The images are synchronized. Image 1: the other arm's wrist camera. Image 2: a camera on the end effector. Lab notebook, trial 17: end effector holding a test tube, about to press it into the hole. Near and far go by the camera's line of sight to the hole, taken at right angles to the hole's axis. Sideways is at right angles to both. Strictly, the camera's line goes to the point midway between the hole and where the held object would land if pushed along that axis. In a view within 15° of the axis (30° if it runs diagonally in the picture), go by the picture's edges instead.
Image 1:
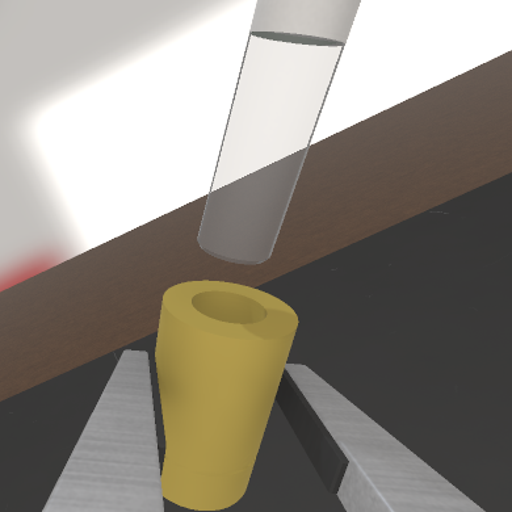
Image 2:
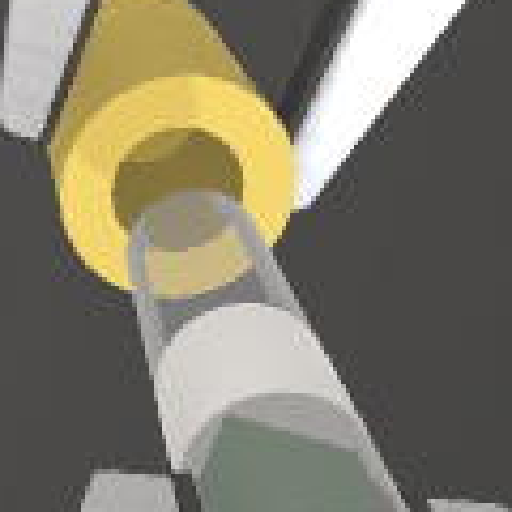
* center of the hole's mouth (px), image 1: [228, 306]
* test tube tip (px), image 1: [232, 250]
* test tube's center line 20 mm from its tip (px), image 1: [263, 145]
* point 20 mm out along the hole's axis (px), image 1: [250, 209]
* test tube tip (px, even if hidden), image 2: [192, 250]
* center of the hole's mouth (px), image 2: [177, 190]
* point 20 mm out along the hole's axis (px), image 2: [207, 258]
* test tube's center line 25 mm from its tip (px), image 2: [223, 335]
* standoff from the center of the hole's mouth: 11.0 mm
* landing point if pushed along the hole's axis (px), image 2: [176, 214]
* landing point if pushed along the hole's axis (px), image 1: [221, 300]
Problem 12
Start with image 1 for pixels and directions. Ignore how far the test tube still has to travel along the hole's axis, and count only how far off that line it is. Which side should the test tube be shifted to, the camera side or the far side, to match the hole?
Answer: The camera side, 2.4 mm.
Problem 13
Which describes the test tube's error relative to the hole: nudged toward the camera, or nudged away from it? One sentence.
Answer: It's nudged away from the camera.
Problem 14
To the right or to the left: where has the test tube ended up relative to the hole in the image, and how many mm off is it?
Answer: To the left, 1.6 mm
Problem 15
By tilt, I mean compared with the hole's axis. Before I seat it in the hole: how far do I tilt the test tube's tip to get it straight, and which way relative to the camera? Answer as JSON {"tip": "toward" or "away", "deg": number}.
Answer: {"tip": "toward", "deg": 2}
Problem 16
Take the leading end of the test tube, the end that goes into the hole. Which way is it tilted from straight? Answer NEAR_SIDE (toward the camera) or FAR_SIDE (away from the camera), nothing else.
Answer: FAR_SIDE
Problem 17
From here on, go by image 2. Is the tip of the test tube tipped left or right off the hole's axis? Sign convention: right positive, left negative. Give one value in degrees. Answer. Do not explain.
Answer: 1
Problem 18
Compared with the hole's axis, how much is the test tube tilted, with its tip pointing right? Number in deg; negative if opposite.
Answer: 1
